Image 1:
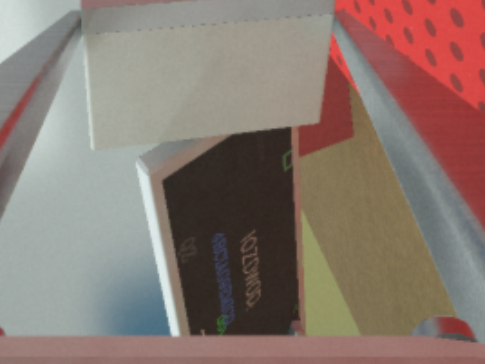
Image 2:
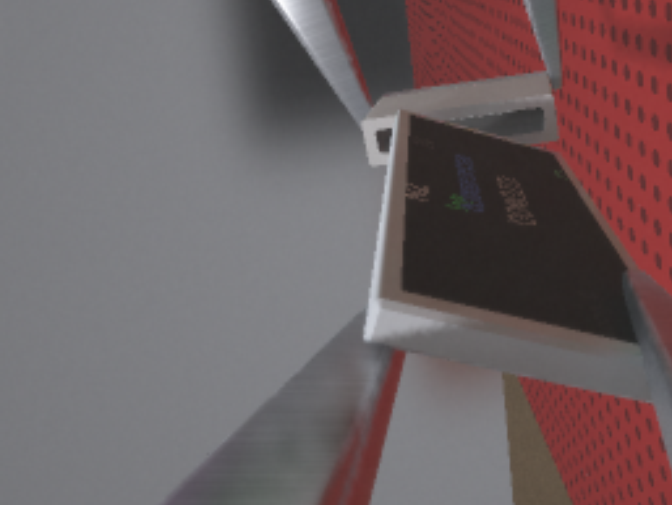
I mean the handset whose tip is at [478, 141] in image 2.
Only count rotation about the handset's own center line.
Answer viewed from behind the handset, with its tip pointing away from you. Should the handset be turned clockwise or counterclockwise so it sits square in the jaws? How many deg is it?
18.1° counterclockwise
